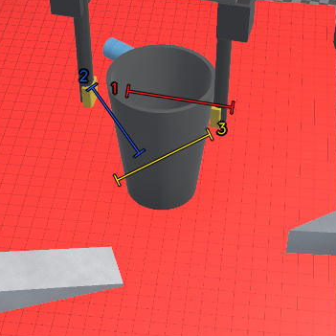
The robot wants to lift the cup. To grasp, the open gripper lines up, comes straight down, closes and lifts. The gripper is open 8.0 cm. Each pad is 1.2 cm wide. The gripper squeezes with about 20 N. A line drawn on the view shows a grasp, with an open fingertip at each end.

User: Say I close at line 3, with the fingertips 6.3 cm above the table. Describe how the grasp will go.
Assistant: A finger hits the cup on the way in.
